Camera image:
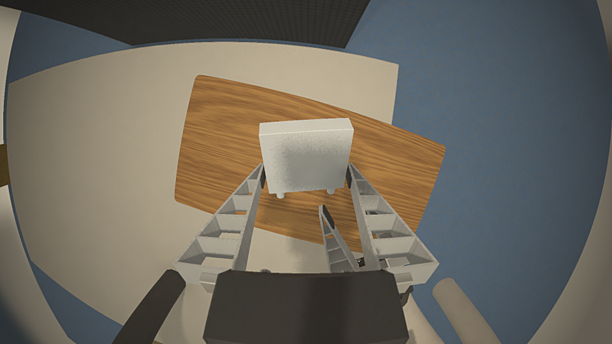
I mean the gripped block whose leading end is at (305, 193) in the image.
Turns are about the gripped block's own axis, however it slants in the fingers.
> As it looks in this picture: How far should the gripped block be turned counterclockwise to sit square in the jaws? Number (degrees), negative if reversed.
-5.9
